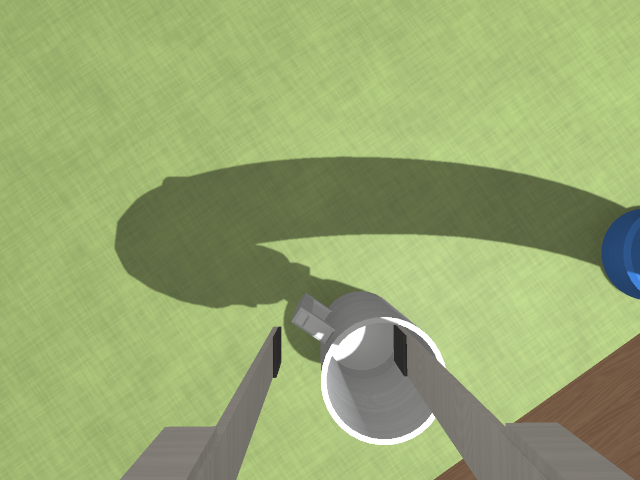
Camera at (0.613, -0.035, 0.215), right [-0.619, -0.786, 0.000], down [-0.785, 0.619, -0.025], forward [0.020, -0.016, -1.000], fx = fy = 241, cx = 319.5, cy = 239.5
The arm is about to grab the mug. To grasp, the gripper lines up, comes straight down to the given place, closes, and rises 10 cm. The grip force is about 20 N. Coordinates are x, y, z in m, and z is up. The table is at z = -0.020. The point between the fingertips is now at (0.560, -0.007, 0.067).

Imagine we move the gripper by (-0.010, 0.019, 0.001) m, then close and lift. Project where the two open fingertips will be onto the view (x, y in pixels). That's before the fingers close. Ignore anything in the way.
(267, 377) and (380, 376)

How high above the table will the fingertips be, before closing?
0.088 m

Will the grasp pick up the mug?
No

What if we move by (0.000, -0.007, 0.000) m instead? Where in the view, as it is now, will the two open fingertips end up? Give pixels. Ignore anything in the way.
(290, 337) and (401, 335)

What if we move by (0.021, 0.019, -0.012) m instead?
(241, 329) and (344, 327)

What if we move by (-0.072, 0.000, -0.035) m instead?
(348, 402) and (439, 401)

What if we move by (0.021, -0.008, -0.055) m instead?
(283, 291) and (364, 290)
